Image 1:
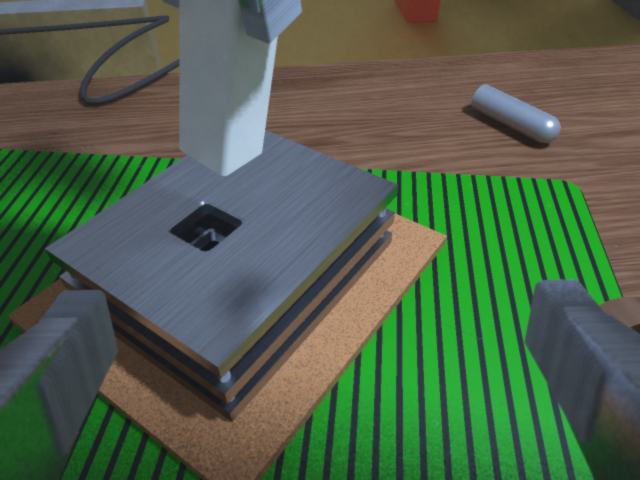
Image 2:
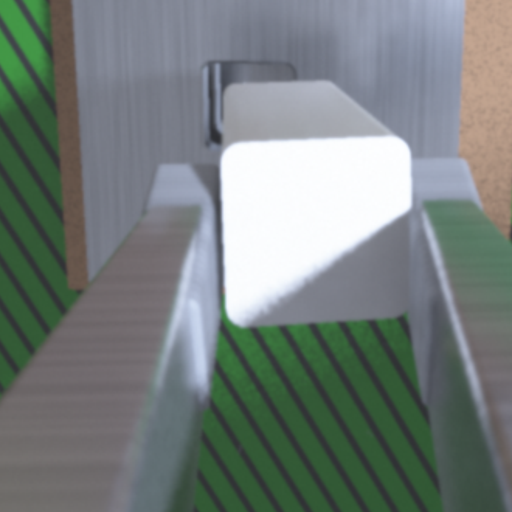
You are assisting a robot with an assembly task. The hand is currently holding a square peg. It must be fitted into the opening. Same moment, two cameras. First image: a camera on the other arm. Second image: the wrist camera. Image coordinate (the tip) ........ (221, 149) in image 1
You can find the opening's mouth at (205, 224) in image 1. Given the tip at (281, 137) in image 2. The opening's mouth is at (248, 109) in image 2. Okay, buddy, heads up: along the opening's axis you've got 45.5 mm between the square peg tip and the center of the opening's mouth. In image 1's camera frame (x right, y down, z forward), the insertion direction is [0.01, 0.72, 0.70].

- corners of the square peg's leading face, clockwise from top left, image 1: (176, 147), (219, 124), (264, 151), (224, 177)
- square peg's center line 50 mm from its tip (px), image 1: (229, 30)
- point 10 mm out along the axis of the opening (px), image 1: (202, 208)
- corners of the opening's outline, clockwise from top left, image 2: (202, 63), (293, 65), (293, 154), (204, 152)
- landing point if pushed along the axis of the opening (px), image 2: (299, 94)
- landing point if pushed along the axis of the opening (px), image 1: (234, 231)
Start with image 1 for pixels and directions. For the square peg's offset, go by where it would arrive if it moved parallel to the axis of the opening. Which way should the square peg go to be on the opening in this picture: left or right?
left
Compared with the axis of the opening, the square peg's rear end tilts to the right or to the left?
right
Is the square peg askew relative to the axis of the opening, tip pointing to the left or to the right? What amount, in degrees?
left, 10 deg
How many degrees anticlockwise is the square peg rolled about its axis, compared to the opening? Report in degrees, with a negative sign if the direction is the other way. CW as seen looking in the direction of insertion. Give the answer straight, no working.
1
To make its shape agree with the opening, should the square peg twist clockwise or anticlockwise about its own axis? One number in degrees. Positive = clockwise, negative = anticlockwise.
1
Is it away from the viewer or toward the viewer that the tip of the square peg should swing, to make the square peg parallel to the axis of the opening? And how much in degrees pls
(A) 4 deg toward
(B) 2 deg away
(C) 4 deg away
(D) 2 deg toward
A
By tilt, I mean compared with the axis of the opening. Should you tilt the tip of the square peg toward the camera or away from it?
toward
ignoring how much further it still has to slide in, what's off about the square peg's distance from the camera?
it's too close
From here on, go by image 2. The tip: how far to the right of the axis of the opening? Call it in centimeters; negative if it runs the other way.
1.43
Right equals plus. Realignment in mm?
-14.3 mm
